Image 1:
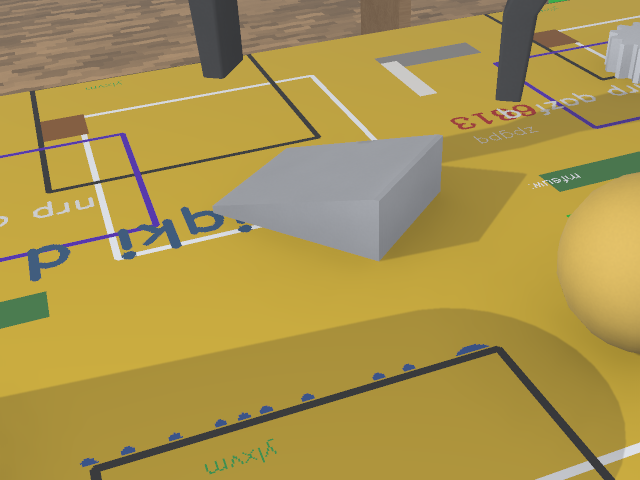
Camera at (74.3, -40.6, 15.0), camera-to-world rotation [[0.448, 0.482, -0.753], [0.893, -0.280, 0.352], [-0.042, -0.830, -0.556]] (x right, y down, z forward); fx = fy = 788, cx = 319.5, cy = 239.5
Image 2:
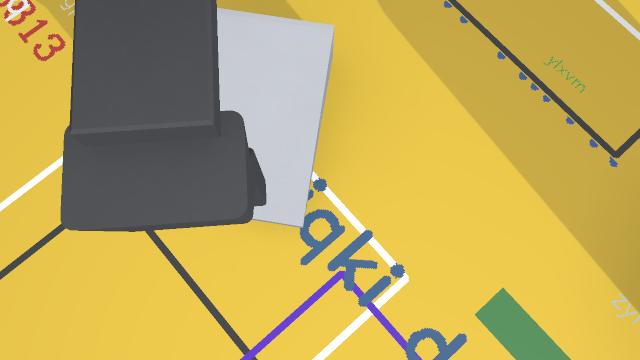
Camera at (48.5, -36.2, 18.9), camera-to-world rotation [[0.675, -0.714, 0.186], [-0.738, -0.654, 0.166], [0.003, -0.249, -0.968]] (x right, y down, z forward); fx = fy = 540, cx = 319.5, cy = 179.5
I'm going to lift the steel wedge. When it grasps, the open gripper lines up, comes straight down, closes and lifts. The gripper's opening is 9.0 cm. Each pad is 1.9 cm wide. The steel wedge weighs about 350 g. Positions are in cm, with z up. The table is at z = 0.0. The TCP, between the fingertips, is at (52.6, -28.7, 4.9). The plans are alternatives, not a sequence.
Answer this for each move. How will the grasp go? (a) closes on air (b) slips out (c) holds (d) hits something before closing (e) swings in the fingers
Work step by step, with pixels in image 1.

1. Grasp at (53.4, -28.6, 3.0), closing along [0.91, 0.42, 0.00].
Open fingertips: (275, 106) and (495, 173)
Their height above the table: 3.0 cm
Way in: clear.
Between the pads: nothing. They close 0.7 cm short of it.
Answer: a

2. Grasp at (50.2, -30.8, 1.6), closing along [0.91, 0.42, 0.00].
Open fingertips: (195, 123) and (380, 187)
Their height above the table: 1.6 cm
Way in: a finger hits the steel wedge at (413, 164).
Answer: d
